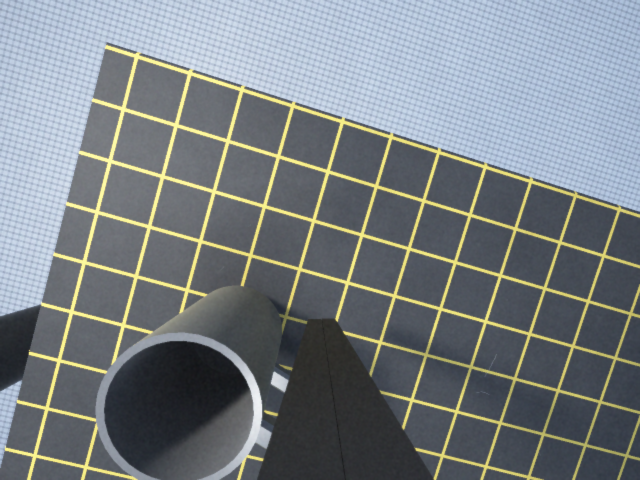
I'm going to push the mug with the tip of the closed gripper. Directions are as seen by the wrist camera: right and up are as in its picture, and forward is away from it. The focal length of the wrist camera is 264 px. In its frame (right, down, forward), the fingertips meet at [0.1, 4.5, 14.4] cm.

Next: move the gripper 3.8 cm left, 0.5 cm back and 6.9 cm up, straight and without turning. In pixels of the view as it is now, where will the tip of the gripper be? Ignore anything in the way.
[249, 195]

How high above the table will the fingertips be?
5.6 cm

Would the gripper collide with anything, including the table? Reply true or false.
false
